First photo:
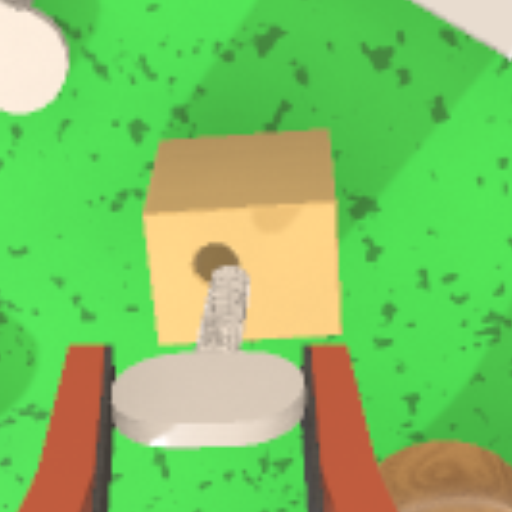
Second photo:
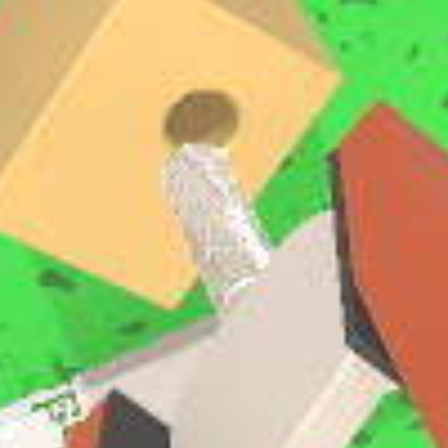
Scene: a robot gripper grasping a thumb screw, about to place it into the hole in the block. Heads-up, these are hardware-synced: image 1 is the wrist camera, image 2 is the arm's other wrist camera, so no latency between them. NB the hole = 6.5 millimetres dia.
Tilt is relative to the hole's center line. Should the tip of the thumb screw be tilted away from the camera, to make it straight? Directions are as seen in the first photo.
Yes
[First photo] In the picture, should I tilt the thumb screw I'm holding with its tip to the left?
Yes
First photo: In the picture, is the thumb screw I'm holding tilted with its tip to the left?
No
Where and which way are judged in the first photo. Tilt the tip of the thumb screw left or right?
Left
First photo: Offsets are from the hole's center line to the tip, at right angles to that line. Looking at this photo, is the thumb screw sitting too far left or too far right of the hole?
It's sitting too far right.
